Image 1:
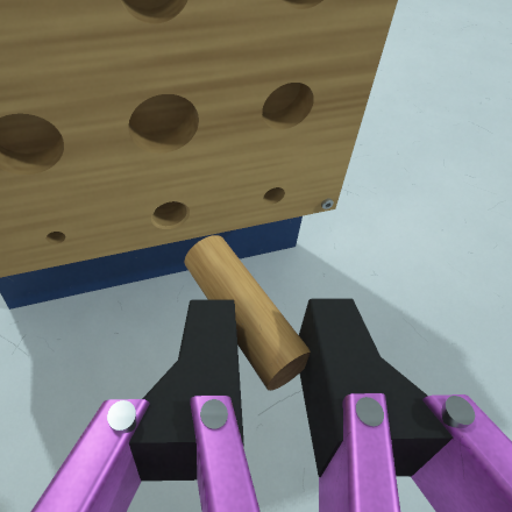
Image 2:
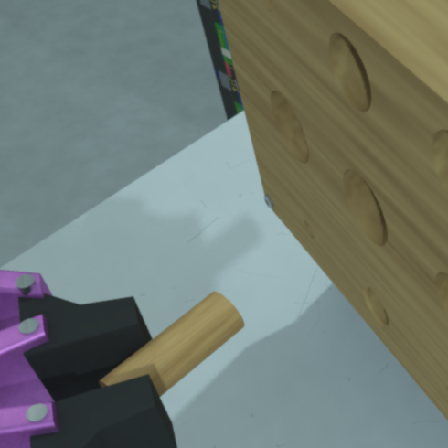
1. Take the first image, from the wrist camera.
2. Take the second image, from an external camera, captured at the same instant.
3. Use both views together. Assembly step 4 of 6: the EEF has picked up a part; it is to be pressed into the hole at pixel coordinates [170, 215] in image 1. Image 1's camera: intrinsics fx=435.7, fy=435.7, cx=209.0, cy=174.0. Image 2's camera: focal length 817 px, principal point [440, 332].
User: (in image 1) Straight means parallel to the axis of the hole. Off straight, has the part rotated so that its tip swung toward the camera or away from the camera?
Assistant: Toward the camera

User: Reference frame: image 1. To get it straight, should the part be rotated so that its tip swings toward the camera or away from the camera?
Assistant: Away from the camera

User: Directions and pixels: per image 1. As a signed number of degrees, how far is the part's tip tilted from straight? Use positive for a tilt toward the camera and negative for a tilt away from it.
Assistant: +3°

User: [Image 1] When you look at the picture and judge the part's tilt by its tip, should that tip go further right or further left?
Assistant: The tip should go further right.

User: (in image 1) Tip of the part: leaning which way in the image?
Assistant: Left

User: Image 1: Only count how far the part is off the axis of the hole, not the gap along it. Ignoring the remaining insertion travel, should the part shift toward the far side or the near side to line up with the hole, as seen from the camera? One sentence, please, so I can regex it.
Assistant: It should shift toward the far side.

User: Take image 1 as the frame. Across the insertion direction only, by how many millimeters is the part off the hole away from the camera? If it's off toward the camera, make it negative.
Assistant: -31.0 mm

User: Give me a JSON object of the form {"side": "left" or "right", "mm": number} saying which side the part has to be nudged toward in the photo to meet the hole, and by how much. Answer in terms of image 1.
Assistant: {"side": "left", "mm": 6.8}
